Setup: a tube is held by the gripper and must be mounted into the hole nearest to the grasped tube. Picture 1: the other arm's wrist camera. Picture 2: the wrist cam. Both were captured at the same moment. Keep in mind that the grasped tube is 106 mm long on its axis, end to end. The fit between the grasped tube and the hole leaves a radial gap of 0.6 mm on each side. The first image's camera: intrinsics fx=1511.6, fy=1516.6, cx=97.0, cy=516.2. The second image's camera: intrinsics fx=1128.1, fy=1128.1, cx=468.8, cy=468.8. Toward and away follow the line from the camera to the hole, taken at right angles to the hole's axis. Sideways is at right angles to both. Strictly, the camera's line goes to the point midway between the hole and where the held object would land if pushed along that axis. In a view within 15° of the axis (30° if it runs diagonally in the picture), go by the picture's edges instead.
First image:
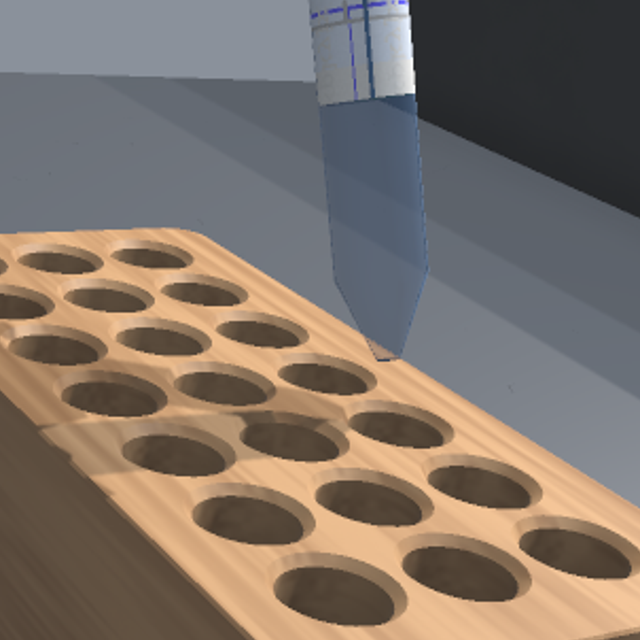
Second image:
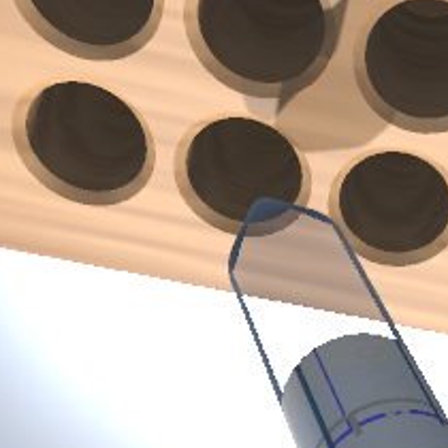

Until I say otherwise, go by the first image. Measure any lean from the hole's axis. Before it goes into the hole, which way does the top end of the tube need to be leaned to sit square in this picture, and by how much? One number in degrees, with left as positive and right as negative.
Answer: -17.1°
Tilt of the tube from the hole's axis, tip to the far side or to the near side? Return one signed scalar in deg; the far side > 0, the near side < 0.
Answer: -11.7
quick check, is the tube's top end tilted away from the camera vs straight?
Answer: yes
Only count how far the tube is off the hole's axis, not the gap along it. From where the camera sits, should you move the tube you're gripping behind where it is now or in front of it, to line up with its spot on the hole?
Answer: In front
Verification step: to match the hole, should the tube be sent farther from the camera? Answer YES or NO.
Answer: NO
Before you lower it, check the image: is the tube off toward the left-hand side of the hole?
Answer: Yes
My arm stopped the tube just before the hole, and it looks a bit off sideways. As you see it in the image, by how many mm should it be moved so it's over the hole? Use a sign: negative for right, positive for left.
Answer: -4.7 mm
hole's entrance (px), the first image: [397, 423]
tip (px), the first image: [388, 359]
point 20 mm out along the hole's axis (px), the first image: [417, 334]
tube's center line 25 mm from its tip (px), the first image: [378, 238]
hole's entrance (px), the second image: [243, 176]
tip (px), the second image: [264, 210]
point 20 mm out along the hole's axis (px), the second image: [224, 237]
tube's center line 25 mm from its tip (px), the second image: [301, 288]
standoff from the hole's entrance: 12.4 mm
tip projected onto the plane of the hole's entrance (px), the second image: [274, 174]
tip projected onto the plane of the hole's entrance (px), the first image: [376, 413]
